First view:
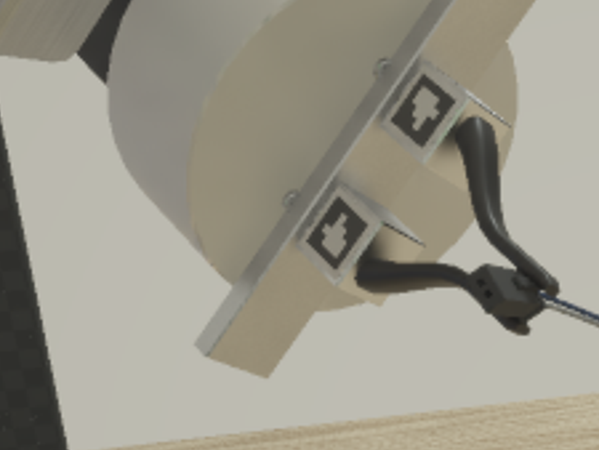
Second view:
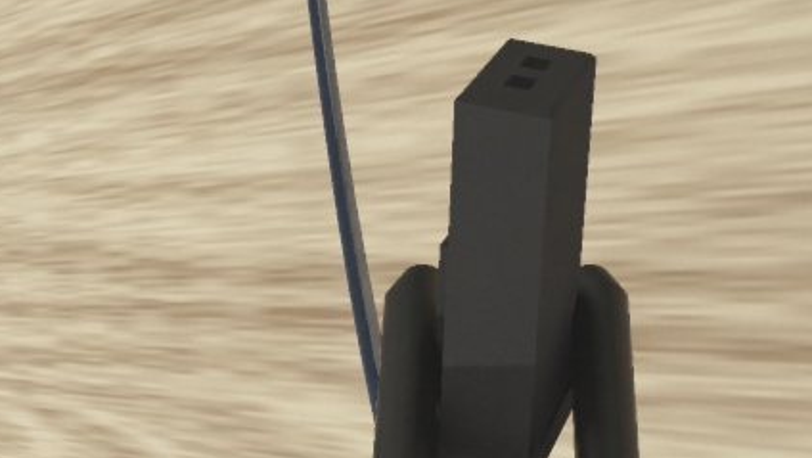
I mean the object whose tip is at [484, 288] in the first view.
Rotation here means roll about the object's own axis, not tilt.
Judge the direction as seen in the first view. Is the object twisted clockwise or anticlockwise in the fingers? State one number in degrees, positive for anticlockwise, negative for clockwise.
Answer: -19
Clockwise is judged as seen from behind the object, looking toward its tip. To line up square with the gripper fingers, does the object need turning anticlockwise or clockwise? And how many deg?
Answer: 19 deg clockwise
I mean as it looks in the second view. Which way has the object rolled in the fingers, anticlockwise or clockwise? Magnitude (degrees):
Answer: 19 deg clockwise
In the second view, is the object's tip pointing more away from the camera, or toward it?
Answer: toward
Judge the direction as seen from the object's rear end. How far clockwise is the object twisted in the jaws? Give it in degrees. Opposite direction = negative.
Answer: -19
